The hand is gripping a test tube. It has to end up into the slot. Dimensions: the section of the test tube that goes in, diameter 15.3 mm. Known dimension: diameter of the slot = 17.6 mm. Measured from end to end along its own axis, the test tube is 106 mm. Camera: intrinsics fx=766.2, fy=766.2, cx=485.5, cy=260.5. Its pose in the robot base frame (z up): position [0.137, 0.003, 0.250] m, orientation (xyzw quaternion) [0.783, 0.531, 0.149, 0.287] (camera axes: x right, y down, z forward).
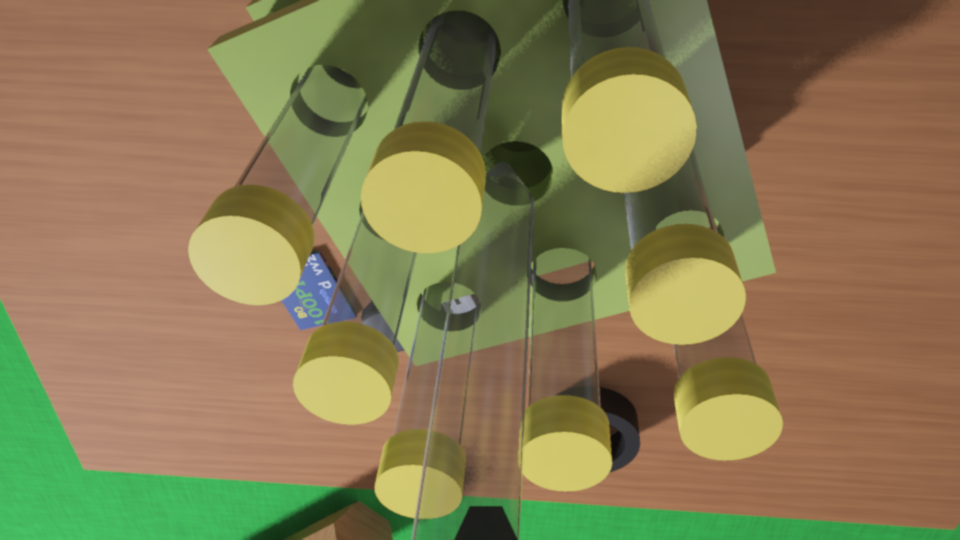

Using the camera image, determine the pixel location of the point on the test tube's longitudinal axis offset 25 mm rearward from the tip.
(495, 237)

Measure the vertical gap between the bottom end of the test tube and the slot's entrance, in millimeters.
1.4

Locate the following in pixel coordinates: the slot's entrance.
(515, 174)

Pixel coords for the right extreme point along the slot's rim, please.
(553, 177)

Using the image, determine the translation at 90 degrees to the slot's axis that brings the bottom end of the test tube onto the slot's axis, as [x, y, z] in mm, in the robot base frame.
[3.2, 1.9, 0.0]

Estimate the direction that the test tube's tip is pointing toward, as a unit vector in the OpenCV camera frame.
[0.07, -0.66, 0.75]

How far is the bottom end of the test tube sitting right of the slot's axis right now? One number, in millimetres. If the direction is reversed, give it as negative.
-3.2

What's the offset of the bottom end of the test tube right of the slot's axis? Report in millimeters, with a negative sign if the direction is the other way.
-3.2

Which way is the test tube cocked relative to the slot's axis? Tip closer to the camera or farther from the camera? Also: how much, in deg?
4° closer

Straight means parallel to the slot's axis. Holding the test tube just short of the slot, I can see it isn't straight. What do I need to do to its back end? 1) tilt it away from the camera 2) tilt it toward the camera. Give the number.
2

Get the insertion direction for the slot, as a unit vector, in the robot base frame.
[0.00, 0.00, -1.00]

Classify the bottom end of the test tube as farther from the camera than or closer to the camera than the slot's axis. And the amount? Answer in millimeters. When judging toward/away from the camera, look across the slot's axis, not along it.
2.0 mm closer

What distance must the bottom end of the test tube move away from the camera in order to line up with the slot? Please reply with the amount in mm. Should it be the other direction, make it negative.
2.0

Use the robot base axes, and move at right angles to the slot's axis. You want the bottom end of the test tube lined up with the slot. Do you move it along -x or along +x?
+x

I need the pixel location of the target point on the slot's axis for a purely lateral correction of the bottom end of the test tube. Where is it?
(515, 177)

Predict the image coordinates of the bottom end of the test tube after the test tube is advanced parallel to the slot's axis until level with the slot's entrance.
(503, 165)

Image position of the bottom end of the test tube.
(502, 168)
